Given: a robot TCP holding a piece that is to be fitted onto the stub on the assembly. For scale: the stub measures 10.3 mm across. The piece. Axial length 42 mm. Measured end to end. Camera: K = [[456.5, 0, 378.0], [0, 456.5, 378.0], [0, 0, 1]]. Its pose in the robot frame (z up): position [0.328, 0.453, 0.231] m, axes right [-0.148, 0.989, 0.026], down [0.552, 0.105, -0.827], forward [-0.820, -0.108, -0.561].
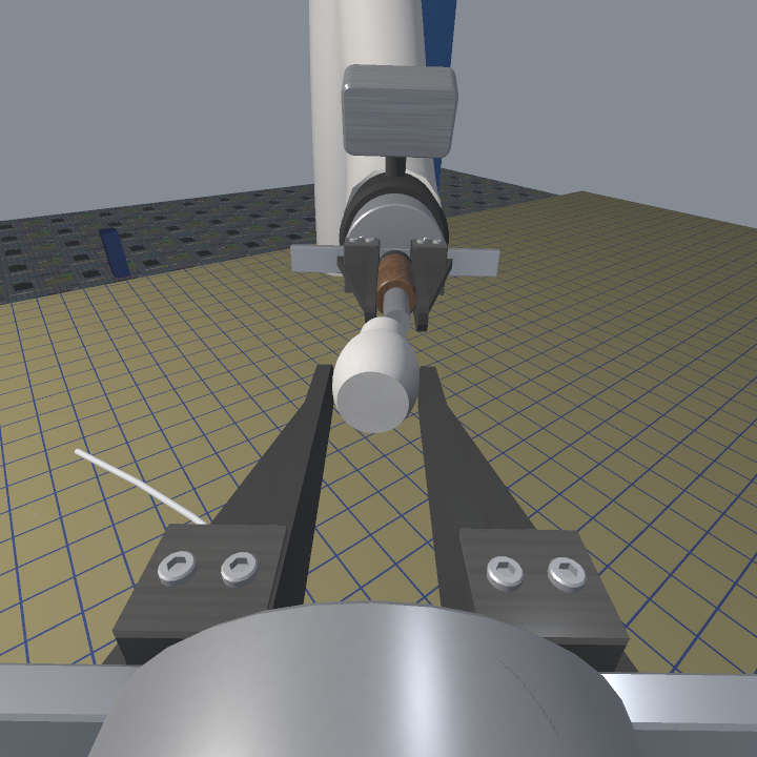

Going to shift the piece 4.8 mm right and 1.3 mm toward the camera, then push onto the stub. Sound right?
No. Tilt the piece's back end 3.0° right, pivoting on its leading end. Then make that move, and guide it straight on.

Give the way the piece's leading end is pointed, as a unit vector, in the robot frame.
[-0.99, -0.07, -0.09]

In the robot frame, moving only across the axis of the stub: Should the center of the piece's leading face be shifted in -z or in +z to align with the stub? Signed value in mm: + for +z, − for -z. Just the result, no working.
1.5

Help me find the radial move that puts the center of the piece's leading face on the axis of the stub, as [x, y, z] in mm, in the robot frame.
[-0.7, 4.7, 1.5]

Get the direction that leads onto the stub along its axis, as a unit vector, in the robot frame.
[-0.99, -0.12, -0.10]

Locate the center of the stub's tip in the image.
[396, 323]

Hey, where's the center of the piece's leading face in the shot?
[383, 338]

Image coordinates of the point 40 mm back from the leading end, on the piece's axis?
[373, 399]

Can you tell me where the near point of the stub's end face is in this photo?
[397, 309]

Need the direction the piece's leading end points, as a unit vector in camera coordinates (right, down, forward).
[0.07, -0.48, 0.88]

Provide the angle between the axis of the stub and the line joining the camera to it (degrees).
21.8°

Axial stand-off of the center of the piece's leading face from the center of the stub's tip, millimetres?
10.9 mm

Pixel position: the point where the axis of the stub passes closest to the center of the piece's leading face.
[397, 335]

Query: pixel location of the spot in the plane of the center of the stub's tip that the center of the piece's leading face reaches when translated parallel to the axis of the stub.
[383, 326]
